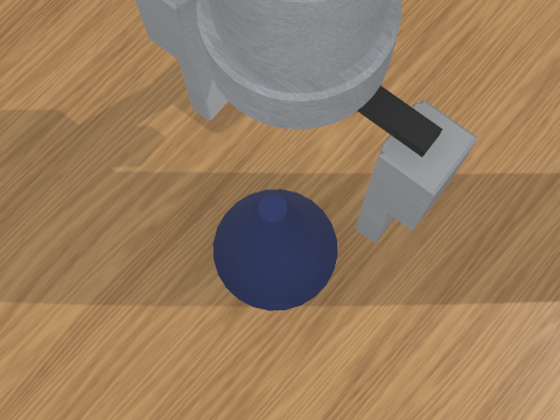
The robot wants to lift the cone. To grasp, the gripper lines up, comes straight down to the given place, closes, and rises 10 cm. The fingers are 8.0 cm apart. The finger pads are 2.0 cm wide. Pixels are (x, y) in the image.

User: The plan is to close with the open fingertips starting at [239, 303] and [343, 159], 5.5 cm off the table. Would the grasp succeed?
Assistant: Yes.
